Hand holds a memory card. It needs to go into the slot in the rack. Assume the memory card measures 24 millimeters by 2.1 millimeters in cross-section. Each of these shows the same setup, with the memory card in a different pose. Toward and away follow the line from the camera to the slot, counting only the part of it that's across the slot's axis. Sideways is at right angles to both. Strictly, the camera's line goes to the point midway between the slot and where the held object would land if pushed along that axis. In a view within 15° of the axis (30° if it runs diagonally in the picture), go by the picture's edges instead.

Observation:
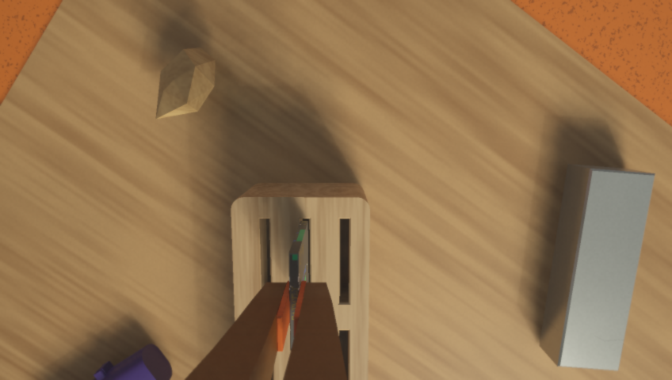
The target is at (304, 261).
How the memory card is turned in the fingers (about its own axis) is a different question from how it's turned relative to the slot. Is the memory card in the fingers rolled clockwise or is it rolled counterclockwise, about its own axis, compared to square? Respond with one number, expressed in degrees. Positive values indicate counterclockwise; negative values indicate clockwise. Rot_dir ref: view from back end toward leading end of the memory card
0
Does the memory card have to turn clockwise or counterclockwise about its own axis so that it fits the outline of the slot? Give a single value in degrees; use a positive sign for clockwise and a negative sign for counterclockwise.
0
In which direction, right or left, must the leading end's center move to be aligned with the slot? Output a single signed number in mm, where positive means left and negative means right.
0
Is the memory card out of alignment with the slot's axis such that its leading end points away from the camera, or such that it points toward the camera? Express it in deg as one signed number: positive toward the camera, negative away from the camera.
0
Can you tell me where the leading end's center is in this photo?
(304, 262)
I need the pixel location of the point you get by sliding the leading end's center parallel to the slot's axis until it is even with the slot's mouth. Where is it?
(304, 261)

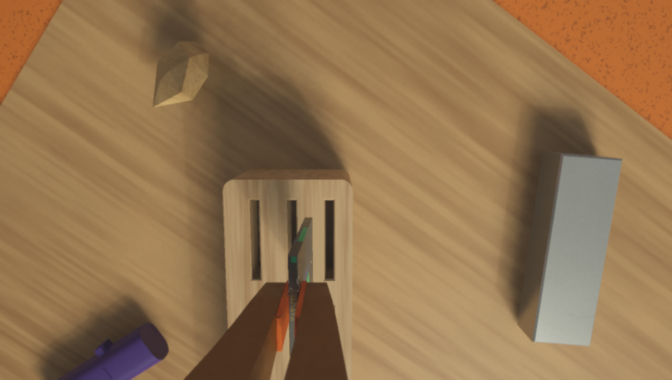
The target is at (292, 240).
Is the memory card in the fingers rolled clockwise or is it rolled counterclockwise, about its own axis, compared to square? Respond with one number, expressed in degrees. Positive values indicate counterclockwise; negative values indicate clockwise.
0
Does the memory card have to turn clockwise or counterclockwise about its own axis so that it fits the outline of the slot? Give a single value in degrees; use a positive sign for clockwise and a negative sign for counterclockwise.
0
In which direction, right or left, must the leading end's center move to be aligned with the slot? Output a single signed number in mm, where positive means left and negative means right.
6
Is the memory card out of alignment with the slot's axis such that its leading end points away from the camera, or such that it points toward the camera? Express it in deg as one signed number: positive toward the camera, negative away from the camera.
3
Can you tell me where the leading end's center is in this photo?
(309, 258)
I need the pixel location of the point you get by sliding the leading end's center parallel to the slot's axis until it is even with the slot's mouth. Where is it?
(311, 248)

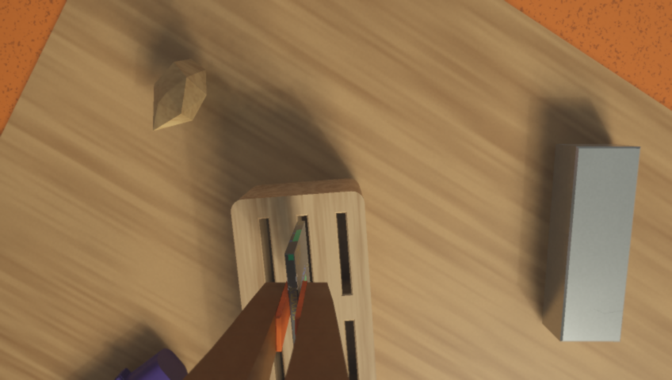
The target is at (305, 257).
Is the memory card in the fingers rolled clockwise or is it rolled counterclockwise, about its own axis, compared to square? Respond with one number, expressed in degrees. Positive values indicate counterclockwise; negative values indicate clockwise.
4
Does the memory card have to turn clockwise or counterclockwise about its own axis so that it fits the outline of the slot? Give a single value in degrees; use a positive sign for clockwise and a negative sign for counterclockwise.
0
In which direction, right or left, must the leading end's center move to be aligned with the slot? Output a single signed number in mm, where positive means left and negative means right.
0
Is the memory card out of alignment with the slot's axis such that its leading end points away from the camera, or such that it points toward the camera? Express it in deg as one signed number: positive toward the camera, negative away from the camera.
0
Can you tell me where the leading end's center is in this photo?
(304, 262)
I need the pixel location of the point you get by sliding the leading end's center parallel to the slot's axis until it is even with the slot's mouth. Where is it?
(306, 256)

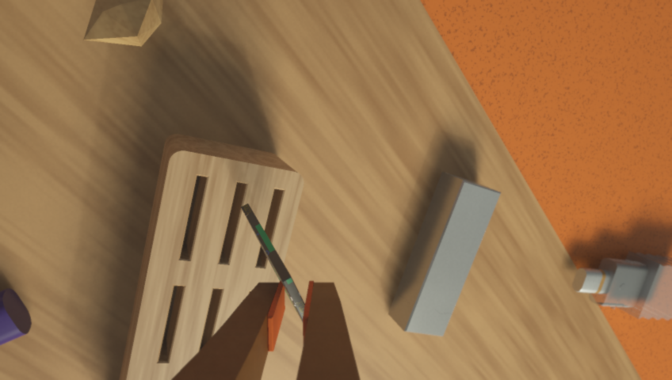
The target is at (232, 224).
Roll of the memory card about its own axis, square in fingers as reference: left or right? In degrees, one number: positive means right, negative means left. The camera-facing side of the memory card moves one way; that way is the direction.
-17
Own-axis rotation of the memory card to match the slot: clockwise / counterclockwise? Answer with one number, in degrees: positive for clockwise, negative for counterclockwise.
38
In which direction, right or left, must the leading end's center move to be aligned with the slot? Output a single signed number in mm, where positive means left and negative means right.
5
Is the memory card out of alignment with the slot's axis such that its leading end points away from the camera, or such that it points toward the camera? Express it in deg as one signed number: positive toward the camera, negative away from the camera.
13
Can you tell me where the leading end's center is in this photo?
(261, 237)
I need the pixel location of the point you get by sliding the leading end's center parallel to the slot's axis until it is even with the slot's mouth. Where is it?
(252, 223)

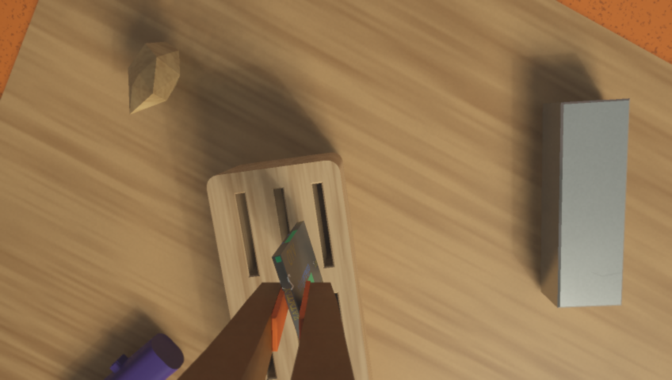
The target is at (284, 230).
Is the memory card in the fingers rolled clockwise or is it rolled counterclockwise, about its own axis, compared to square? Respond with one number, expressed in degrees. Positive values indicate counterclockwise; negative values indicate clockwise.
17
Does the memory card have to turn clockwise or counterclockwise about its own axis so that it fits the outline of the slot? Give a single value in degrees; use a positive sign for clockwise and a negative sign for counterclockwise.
9
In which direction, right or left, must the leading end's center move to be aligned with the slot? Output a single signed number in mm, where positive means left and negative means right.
11
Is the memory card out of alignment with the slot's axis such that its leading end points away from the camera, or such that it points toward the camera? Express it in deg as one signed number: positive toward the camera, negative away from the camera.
1
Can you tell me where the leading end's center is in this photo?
(313, 261)
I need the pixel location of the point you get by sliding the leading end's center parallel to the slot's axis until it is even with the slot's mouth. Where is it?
(314, 256)

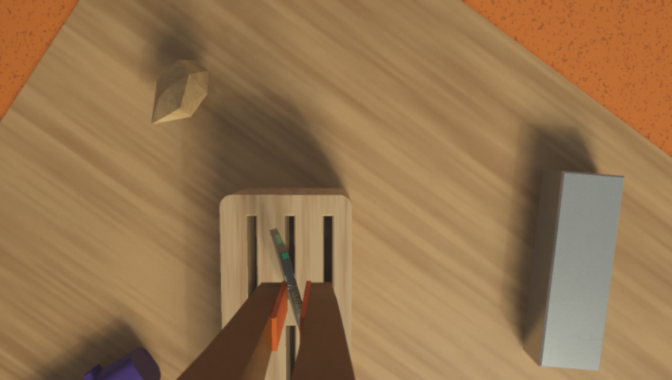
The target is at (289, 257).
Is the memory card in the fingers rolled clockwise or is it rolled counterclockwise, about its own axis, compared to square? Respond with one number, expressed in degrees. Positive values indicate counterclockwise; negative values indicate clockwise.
15
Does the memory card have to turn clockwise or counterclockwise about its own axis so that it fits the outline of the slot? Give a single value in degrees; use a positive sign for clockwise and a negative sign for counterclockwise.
15
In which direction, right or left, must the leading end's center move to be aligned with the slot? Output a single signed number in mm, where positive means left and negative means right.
-1
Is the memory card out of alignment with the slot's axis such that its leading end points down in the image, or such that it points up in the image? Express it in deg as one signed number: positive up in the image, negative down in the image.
0
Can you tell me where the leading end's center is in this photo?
(284, 269)
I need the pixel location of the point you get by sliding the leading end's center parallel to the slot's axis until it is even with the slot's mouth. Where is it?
(287, 263)

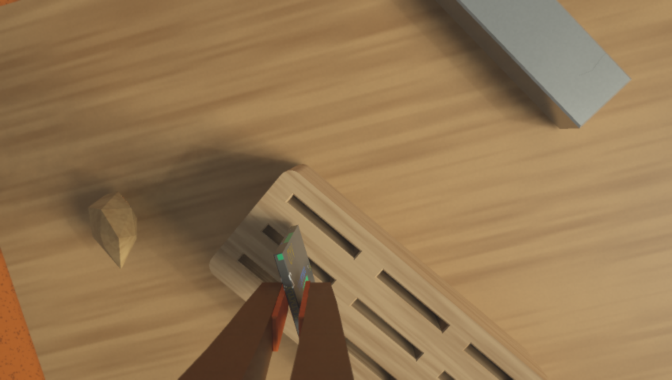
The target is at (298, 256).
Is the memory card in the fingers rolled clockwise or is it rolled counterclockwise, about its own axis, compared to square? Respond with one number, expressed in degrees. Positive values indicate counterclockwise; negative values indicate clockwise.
16
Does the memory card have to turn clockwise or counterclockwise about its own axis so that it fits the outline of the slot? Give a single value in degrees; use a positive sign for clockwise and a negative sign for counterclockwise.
-34
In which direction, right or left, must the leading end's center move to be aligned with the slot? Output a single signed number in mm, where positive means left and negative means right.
3
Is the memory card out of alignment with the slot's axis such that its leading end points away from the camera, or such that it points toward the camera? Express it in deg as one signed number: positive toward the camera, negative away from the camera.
-1
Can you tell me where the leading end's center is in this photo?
(306, 265)
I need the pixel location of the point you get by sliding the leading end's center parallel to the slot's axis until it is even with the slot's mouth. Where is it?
(307, 264)

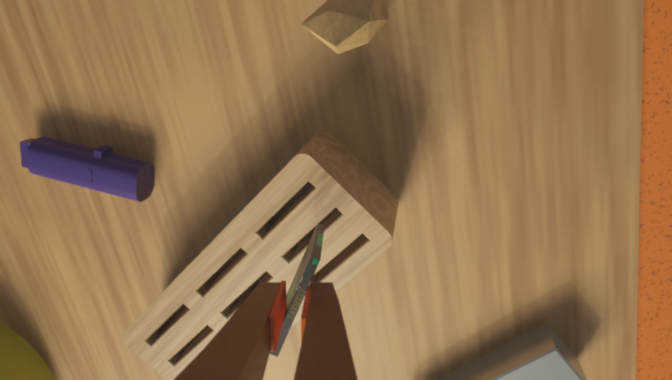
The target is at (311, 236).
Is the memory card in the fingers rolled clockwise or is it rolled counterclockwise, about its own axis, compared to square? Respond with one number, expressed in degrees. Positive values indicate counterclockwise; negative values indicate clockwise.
-23
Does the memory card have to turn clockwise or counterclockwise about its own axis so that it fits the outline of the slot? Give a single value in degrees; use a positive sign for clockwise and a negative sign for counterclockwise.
21
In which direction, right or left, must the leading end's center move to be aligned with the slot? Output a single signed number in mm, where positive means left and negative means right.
2
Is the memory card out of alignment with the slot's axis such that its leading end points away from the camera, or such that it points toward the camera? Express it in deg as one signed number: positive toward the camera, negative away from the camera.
-15
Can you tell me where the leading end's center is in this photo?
(304, 262)
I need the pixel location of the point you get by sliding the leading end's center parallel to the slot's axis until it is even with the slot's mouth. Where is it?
(314, 242)
